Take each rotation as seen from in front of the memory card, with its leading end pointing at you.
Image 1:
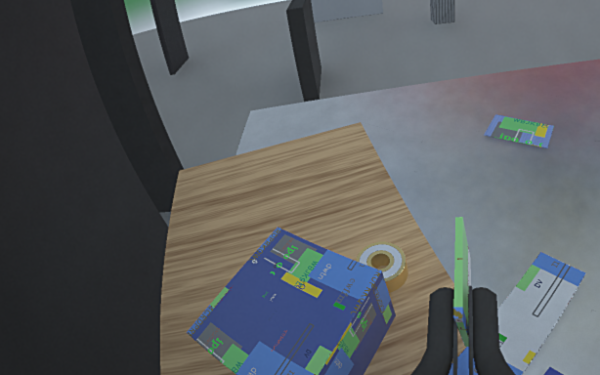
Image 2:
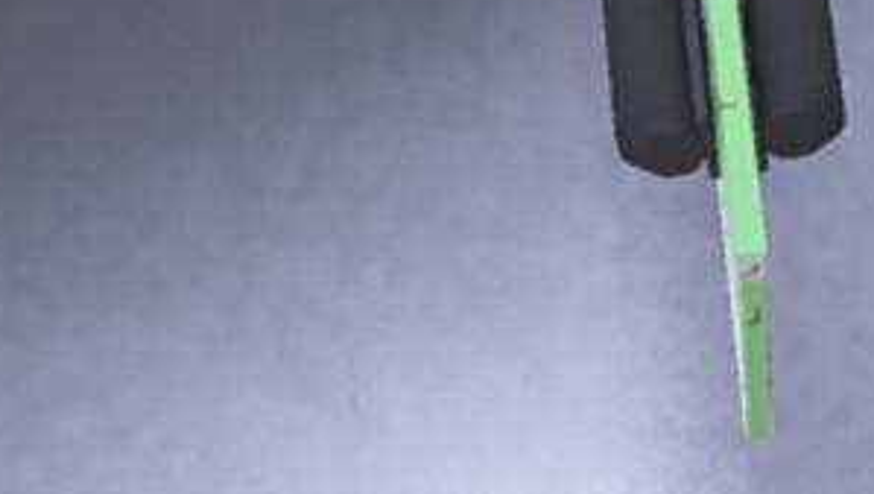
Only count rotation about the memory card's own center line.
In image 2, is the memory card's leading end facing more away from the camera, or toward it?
Toward

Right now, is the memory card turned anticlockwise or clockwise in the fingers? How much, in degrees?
6° clockwise
